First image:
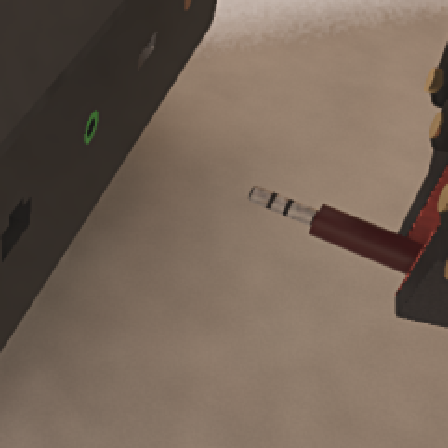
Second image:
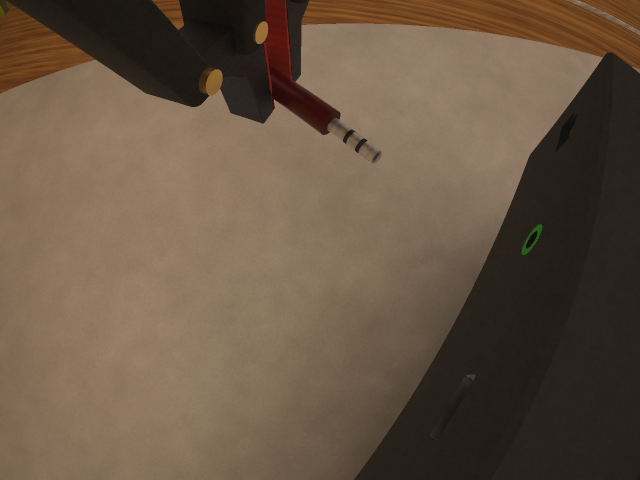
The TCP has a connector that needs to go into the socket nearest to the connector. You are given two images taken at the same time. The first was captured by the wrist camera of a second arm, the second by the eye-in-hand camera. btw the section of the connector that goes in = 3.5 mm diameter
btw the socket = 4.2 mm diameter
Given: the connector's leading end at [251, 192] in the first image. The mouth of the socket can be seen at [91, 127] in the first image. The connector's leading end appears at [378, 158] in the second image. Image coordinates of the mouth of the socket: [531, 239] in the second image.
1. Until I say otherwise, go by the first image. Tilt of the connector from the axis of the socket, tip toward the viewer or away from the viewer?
Away
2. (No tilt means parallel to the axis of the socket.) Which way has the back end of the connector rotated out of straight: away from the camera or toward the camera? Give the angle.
Toward the camera, 8°
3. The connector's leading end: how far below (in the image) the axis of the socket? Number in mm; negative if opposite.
3.4
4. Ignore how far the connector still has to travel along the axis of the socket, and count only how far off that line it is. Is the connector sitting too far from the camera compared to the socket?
Yes
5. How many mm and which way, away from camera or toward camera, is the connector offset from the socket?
2.8 mm away from the camera.
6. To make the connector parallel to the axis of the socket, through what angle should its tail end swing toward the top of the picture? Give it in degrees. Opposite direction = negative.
5
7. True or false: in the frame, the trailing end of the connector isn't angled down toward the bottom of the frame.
False
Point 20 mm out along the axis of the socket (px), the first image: [179, 153]
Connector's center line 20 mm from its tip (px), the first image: [345, 231]
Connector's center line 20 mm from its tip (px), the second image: [311, 109]
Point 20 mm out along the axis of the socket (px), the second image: [451, 186]
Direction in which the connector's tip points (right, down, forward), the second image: [0.72, 0.65, -0.25]
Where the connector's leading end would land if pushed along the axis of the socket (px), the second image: [521, 248]
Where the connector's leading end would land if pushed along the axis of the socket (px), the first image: [89, 143]
